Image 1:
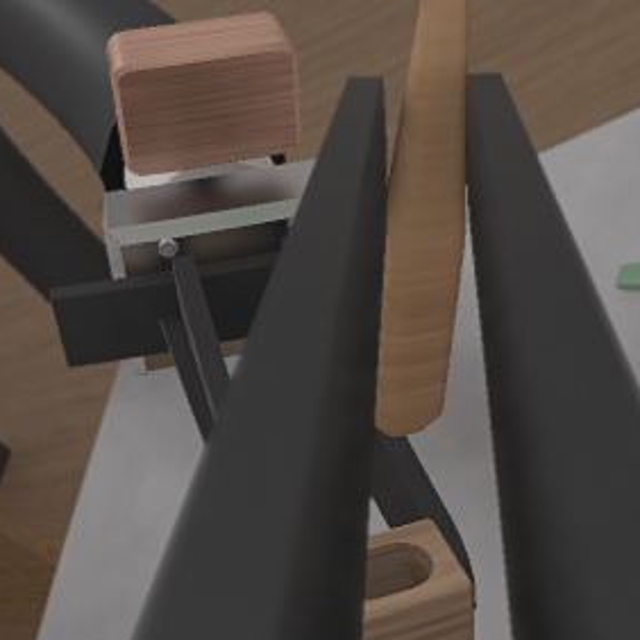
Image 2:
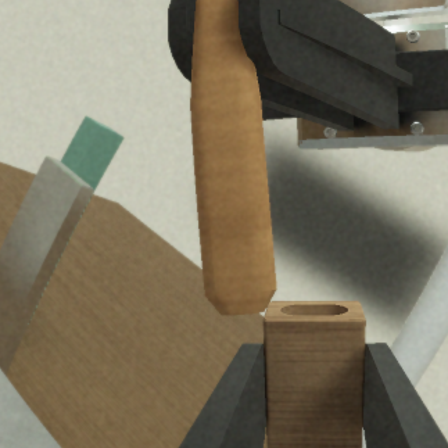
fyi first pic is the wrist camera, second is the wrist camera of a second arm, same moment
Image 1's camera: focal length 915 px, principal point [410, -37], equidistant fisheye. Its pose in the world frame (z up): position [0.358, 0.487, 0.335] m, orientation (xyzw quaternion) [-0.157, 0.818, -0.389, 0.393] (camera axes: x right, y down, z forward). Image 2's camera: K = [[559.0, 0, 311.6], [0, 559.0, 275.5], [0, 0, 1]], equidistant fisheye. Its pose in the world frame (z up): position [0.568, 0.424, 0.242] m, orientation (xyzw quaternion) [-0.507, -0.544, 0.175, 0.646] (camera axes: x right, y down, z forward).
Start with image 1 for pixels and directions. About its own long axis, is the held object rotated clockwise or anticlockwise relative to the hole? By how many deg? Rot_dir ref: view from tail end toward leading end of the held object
1° anticlockwise

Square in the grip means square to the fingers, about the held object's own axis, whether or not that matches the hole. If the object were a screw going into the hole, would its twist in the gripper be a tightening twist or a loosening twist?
It would be a loosening twist of 21 degrees.

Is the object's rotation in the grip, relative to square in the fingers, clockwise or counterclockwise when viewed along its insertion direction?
Counterclockwise

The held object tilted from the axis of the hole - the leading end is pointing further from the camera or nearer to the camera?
Further

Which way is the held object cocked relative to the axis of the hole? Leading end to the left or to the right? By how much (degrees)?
7° left

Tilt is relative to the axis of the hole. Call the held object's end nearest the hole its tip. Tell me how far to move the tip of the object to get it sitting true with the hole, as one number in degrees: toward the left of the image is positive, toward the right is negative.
-7°

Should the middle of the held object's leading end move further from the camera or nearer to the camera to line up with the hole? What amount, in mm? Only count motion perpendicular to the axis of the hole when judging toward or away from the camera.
29.1 mm nearer

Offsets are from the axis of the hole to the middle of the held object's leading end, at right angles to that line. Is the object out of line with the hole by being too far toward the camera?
No

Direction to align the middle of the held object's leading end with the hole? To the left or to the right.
Left

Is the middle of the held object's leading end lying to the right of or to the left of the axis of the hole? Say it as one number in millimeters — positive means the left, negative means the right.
-5.7

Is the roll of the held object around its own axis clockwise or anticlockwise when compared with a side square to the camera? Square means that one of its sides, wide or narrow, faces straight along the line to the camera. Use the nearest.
Anticlockwise

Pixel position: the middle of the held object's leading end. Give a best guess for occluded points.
[402, 425]

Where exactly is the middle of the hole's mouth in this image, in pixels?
[382, 571]

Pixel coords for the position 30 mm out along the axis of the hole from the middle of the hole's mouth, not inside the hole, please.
[365, 428]

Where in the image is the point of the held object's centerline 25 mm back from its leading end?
[413, 318]

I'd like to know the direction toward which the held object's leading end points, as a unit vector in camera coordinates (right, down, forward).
[-0.08, 0.95, 0.29]

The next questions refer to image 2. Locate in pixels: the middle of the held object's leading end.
[242, 313]

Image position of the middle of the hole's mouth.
[314, 309]

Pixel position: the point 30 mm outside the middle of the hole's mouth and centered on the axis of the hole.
[313, 181]

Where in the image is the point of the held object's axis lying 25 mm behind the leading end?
[231, 180]

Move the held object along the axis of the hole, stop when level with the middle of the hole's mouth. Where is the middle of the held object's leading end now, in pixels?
[244, 345]

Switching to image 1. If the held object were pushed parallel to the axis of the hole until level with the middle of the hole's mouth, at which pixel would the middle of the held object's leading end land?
[405, 451]
